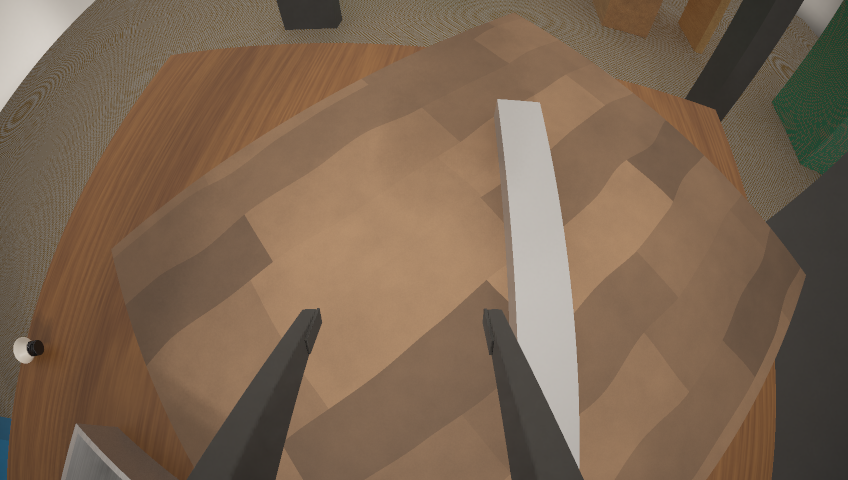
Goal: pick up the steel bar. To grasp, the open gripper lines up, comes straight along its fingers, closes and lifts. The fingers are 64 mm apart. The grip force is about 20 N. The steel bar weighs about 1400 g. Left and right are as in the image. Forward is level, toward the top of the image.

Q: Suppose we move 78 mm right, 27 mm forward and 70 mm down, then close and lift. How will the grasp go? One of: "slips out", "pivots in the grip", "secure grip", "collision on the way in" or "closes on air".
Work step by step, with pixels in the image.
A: Open fingertips: (487, 299) and (586, 295)
Their height above the table: 9 mm
Way in: clear.
The fingers overlap it by 21 mm from their tips.
Width at the pads: 35 mm
Once gripped, the pads press on it head-on.
Weight: about 1400 g
Center of mass: (536, 256)
That's more twist than the pads can resist.
Answer: pivots in the grip

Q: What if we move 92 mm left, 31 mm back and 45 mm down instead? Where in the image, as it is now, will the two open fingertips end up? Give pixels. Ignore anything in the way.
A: (187, 378) and (288, 391)

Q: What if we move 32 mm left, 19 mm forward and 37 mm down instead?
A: (284, 294) and (406, 296)

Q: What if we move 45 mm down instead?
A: (344, 336) and (470, 336)

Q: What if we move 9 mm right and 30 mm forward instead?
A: (349, 245) and (500, 244)

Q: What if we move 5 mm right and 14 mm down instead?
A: (340, 323) and (489, 323)

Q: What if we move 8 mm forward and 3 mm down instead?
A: (324, 298) and (480, 298)

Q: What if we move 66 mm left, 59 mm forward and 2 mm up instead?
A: (211, 191) and (329, 185)

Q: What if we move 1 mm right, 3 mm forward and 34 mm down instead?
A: (341, 326) and (474, 326)
